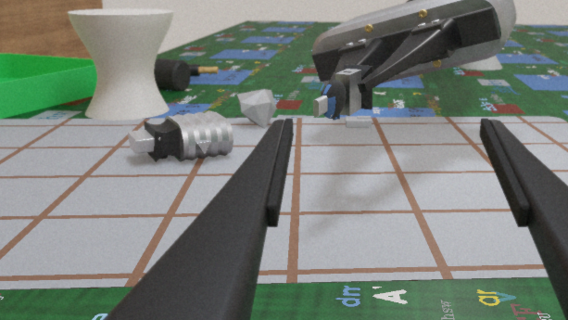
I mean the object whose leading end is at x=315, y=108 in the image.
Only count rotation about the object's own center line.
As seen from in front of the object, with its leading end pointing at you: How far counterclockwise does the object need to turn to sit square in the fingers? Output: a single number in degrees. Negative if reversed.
17
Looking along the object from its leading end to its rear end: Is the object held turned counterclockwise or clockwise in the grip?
clockwise
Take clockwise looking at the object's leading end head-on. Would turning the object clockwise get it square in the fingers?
no
